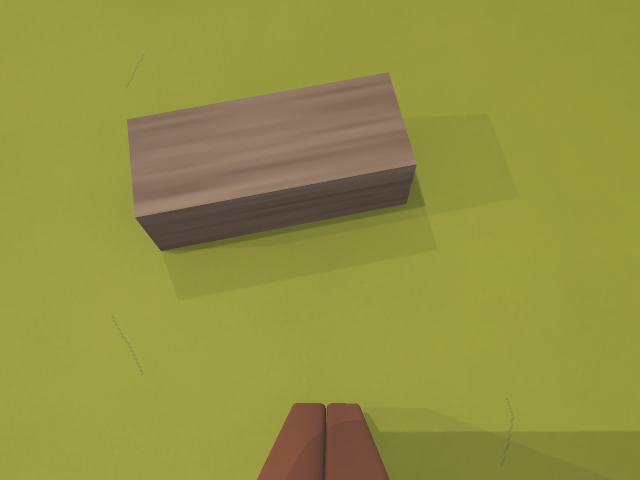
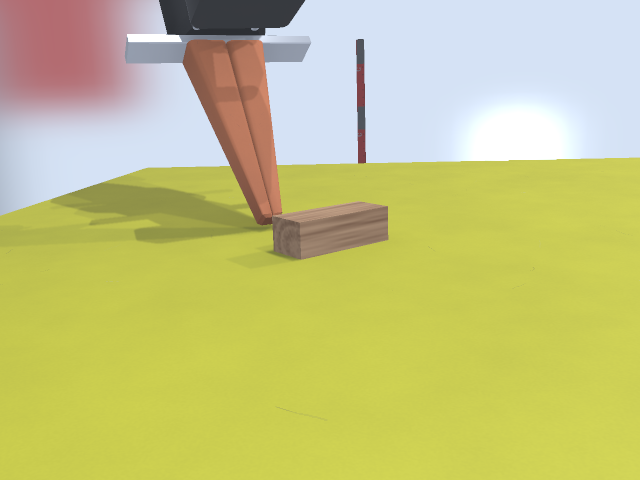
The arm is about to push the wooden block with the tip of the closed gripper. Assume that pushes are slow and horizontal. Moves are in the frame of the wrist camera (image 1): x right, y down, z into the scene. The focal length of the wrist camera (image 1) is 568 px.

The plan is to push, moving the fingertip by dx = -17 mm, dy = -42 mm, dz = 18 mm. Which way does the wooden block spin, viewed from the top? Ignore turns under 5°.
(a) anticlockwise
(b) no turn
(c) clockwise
c

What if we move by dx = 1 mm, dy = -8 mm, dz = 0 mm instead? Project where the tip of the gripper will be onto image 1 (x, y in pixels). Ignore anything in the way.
(334, 382)

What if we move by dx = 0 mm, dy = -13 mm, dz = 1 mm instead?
(326, 348)

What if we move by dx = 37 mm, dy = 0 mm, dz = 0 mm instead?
(541, 428)
